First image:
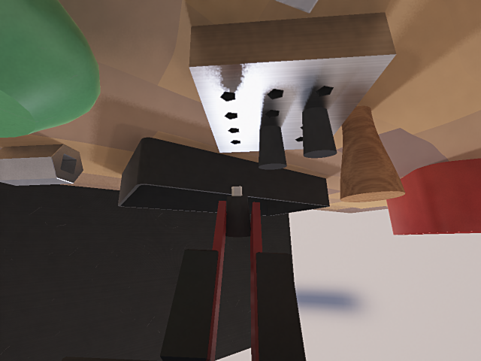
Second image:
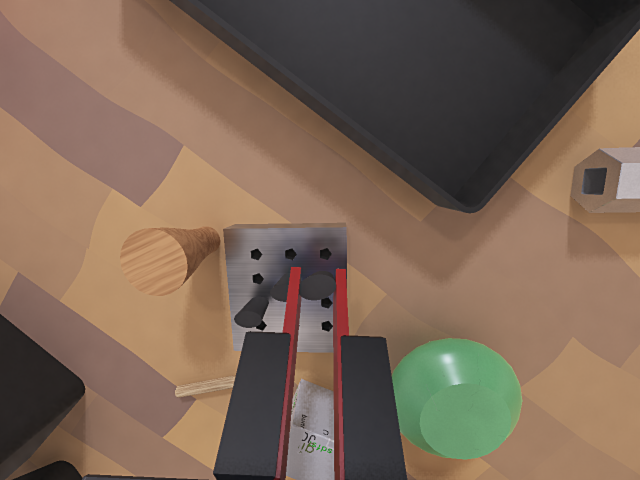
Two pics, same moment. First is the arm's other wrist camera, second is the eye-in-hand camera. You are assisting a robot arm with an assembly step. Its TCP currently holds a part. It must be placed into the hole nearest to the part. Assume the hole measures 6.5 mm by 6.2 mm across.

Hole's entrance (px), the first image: x=235, y=142
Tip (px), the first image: x=236, y=186
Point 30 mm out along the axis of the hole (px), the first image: x=236, y=191
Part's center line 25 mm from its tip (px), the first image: x=238, y=233
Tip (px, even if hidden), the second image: x=321, y=277
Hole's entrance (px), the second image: x=325, y=254
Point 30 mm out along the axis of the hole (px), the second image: x=322, y=270
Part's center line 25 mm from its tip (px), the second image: x=317, y=287
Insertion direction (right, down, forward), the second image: [0.07, -0.19, 0.98]
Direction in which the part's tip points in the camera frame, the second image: [0.08, 0.00, 1.00]
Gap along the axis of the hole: 28.3 mm
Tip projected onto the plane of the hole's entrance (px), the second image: x=324, y=261
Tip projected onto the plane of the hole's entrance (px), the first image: x=236, y=139

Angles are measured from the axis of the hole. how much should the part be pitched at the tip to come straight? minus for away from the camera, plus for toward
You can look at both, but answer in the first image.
-11.1°

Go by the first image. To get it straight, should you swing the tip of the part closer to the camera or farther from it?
farther

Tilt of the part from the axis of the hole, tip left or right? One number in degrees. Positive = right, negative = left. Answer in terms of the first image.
-0.9

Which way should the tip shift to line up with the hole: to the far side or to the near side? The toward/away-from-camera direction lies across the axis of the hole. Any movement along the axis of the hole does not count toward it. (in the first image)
Far side

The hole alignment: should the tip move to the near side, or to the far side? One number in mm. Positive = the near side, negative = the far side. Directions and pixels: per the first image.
-4.0

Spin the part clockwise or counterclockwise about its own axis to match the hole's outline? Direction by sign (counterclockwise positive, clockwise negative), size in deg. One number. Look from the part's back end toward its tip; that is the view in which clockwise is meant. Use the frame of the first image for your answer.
-11.1

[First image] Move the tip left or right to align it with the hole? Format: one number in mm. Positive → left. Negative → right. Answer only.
0.2
